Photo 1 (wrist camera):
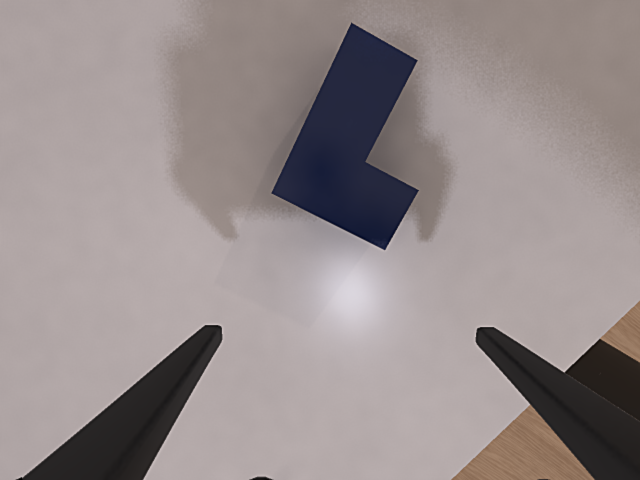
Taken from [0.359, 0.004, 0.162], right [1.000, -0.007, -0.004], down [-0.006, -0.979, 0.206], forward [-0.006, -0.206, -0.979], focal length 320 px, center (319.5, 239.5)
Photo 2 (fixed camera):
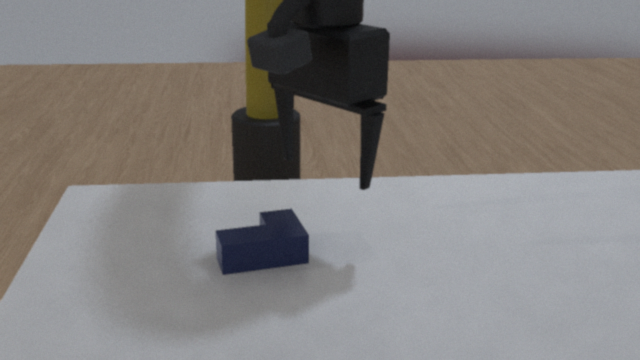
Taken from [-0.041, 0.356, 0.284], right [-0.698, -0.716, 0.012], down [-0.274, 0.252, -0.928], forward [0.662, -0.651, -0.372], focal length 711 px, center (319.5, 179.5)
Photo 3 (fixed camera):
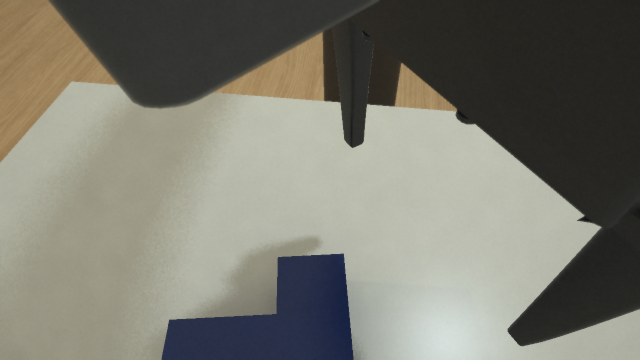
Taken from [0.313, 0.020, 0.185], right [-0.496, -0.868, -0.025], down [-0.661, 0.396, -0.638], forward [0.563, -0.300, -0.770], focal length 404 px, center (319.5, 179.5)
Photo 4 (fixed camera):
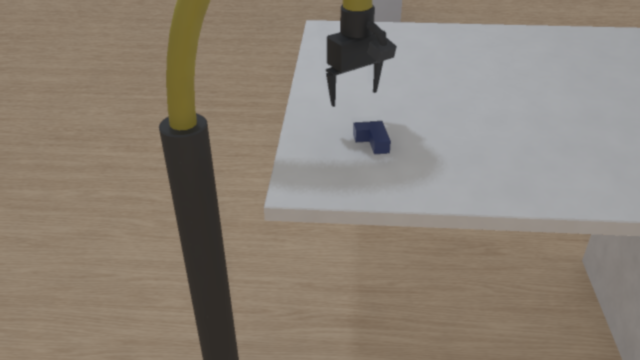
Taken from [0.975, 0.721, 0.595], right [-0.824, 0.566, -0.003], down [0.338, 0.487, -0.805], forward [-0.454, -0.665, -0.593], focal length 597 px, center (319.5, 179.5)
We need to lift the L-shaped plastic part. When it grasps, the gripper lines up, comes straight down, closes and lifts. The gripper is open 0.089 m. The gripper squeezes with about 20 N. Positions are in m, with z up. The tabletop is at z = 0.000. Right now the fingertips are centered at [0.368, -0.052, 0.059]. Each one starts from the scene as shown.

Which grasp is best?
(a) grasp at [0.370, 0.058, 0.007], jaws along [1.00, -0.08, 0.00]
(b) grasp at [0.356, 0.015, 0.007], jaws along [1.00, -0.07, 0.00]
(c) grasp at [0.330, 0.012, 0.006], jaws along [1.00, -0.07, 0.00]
(b)
